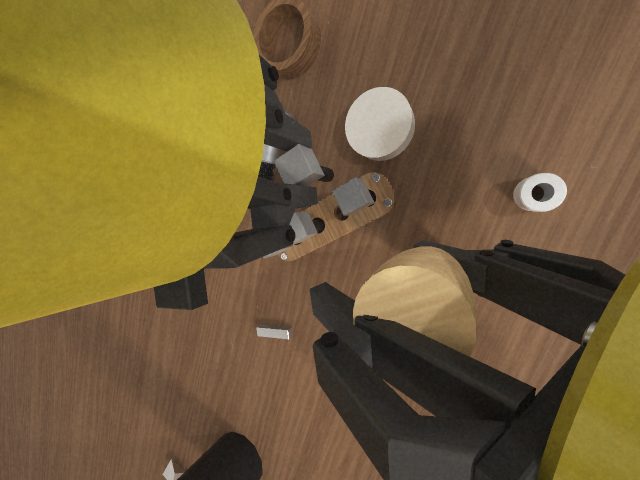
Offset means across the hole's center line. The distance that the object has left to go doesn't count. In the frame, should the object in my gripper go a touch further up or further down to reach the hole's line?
down

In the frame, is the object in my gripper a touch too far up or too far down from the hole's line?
up

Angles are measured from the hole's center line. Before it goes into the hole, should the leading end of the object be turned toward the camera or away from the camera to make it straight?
toward

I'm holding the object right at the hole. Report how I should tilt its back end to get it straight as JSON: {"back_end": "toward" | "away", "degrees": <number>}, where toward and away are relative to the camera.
{"back_end": "away", "degrees": 3}
